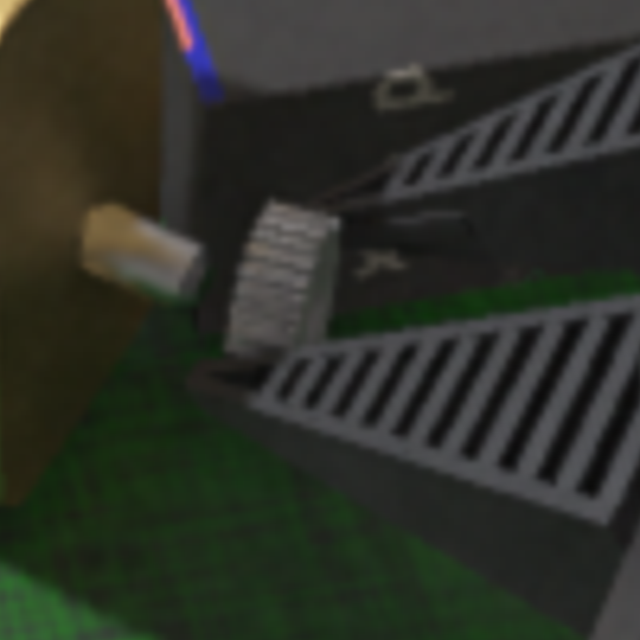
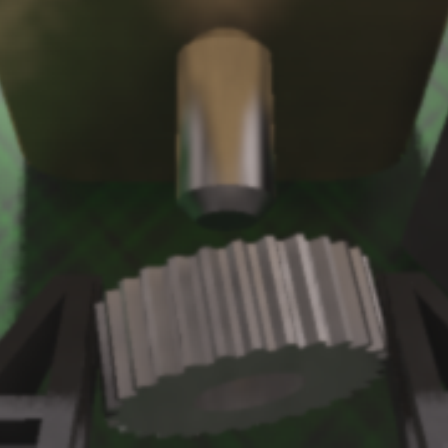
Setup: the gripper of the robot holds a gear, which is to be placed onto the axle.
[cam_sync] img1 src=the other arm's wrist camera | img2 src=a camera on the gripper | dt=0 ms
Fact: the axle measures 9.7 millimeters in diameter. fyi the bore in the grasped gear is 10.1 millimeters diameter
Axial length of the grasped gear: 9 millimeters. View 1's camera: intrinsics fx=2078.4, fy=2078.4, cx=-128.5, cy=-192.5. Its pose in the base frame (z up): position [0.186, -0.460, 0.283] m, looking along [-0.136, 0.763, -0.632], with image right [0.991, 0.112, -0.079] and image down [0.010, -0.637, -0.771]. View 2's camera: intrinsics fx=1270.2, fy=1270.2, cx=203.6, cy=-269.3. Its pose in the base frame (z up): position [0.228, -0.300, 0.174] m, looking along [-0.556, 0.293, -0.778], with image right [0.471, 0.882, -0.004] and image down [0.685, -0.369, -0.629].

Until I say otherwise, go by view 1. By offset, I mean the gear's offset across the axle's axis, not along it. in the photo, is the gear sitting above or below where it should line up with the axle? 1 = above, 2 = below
1
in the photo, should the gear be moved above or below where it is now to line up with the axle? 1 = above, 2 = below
2
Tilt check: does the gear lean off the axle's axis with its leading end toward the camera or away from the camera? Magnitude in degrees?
toward, 3.6°
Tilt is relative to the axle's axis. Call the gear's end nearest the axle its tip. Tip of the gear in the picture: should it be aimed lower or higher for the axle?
higher
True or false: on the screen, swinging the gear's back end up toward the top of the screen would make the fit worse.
True
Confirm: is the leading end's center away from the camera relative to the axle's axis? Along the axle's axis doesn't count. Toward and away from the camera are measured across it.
no
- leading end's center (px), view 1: (252, 295)
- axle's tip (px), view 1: (204, 284)
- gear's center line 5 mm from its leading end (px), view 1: (289, 305)
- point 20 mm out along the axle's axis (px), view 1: (340, 347)
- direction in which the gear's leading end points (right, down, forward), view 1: [-0.90, -0.17, 0.39]
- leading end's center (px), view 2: (231, 291)
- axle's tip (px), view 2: (226, 220)
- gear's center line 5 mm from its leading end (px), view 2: (242, 348)
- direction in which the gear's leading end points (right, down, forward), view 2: [-0.17, -0.74, 0.65]
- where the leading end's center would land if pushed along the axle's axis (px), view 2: (230, 214)
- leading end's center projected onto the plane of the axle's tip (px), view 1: (206, 274)
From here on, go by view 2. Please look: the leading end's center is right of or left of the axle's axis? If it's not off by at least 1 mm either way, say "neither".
neither
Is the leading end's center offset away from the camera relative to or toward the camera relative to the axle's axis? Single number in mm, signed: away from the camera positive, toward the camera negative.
-1.9
